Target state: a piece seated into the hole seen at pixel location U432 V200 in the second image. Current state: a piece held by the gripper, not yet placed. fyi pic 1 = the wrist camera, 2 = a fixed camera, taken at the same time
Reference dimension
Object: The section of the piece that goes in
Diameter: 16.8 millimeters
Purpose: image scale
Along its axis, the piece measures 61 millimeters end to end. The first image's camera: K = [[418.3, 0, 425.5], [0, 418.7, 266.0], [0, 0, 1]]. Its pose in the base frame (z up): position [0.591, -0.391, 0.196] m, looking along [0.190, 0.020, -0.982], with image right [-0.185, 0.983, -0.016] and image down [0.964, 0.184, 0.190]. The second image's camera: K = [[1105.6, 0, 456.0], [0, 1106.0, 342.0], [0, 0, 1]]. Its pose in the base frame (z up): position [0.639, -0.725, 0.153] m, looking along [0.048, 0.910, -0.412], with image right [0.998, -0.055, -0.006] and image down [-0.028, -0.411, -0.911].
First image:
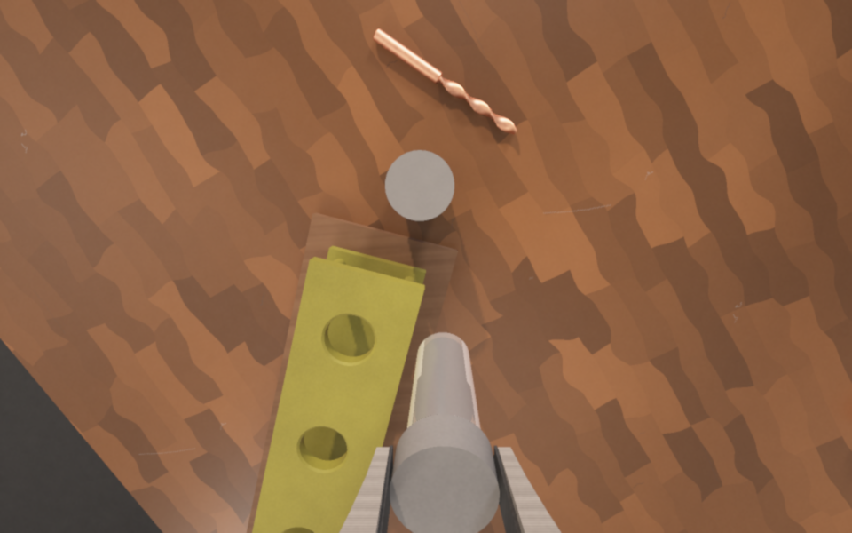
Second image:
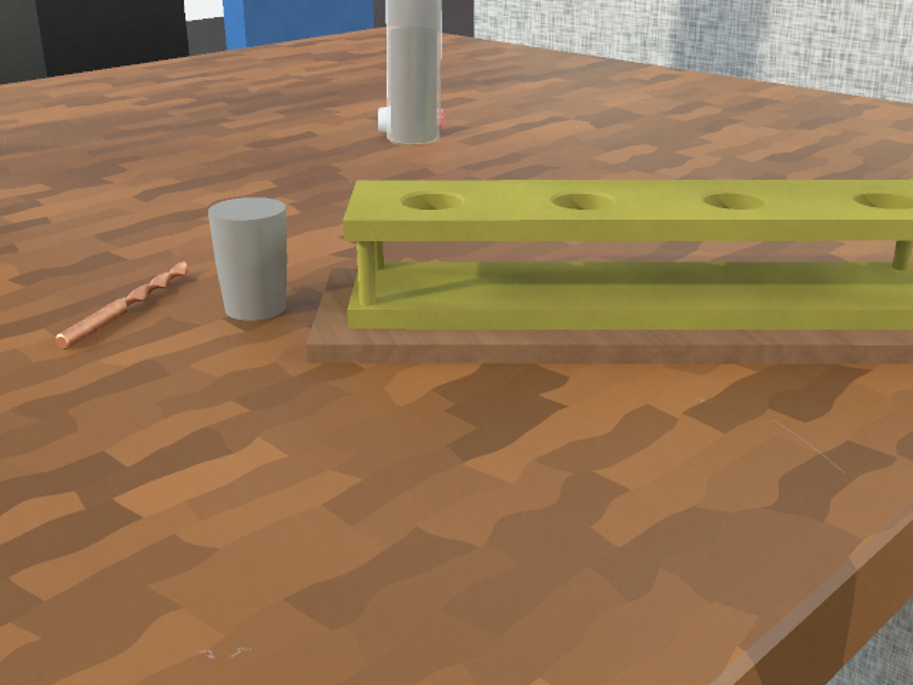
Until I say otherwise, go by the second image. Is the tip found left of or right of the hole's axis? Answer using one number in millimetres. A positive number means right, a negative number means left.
-5.3
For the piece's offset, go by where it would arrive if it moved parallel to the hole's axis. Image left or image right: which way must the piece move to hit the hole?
Image right
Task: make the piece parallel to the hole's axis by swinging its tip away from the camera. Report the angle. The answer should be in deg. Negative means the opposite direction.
-1
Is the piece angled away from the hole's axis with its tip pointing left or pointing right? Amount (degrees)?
1 degree left
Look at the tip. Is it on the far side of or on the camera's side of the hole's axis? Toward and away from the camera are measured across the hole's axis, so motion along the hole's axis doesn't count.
far side
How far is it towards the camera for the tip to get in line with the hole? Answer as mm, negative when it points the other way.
32.3
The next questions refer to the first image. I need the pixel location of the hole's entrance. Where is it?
(349,339)
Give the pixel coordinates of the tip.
(443,355)
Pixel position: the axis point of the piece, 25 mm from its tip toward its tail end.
(443,394)
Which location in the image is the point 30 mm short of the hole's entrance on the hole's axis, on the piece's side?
(327,378)
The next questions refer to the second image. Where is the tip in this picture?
(413,140)
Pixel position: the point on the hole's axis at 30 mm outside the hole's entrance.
(430,98)
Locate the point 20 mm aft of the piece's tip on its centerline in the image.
(413,76)
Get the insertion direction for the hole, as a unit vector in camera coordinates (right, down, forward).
[0.01, 0.91, 0.41]
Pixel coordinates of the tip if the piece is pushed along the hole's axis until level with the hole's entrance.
(414,170)
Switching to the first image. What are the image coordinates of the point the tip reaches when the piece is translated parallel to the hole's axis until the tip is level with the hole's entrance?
(442,344)
